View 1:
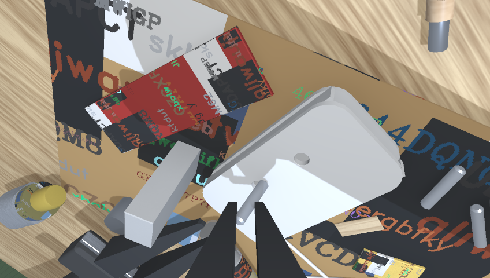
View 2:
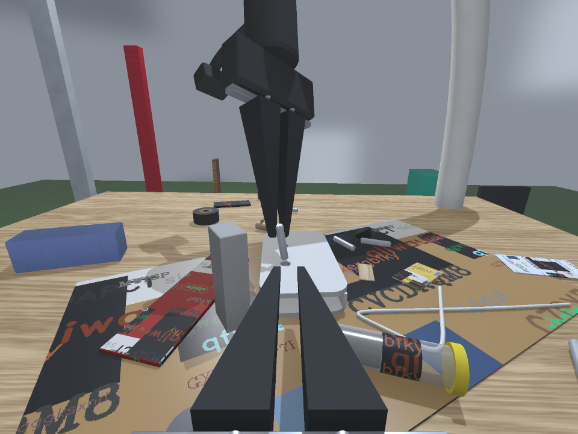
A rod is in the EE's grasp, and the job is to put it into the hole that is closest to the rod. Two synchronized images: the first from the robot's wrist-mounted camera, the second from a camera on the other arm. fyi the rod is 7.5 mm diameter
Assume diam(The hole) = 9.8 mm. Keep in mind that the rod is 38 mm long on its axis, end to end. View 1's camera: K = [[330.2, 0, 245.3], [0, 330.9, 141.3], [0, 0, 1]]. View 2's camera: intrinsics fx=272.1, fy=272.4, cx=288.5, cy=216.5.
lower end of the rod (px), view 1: (264, 183)
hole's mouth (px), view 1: (258, 186)
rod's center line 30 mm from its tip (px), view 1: (244, 212)
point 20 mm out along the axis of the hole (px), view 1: (250, 206)
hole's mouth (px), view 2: (285, 263)
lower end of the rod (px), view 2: (284, 258)
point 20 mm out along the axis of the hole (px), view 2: (285, 244)
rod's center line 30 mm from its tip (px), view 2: (280, 232)
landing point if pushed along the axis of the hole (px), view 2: (284, 260)
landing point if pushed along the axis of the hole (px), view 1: (264, 181)

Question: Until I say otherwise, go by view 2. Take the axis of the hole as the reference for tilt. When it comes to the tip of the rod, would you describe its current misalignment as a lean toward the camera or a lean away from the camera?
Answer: Away

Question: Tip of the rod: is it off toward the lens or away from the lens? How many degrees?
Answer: Away from the lens, 9°

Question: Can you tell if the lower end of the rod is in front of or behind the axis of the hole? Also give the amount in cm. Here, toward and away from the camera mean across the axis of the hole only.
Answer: behind, 0.7 cm

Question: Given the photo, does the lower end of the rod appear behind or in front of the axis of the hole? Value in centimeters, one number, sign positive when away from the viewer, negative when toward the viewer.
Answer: 0.7

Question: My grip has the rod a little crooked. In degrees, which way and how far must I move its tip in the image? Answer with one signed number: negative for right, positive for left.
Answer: 8°

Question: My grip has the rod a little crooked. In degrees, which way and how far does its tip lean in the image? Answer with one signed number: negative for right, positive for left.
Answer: -8°
